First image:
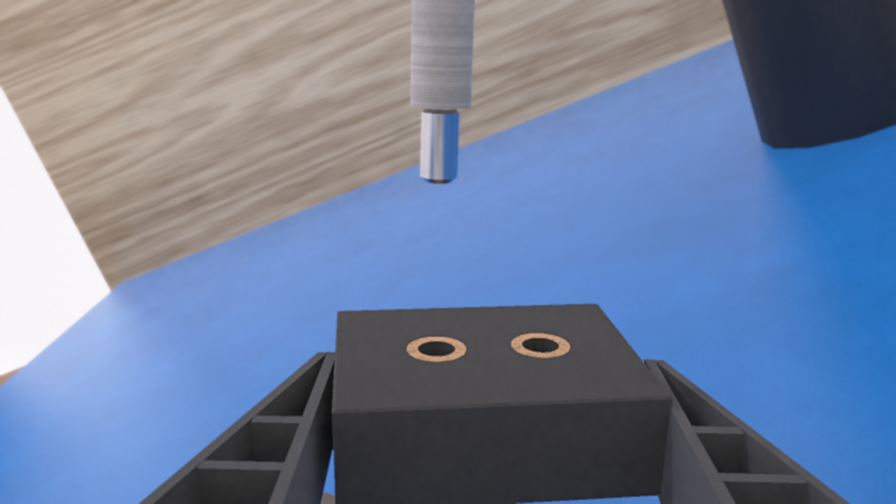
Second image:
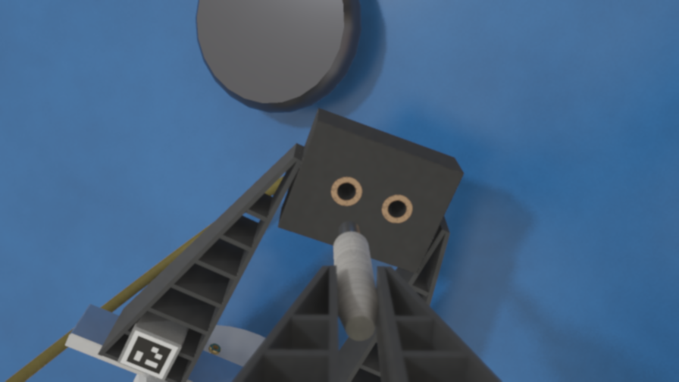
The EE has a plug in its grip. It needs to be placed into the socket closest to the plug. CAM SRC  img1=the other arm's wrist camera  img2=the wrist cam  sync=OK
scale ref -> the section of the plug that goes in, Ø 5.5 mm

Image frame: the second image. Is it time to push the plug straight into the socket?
Yes. It's lined up and straight, so slide it straight in.
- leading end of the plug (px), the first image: (438,181)
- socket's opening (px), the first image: (436,348)
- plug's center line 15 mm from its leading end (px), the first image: (441,77)
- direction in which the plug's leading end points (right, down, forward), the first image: [-0.03, 0.96, 0.29]
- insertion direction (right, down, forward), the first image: [-0.01, 0.95, 0.30]
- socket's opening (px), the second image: (346,191)
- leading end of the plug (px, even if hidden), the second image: (348,229)
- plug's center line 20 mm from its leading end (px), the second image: (352,264)
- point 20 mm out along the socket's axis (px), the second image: (348,217)
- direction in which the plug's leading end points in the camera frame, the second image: [-0.03, -0.36, 0.93]
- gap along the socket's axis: 27.0 mm
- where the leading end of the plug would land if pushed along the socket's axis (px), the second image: (346,192)
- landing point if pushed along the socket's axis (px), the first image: (437,349)
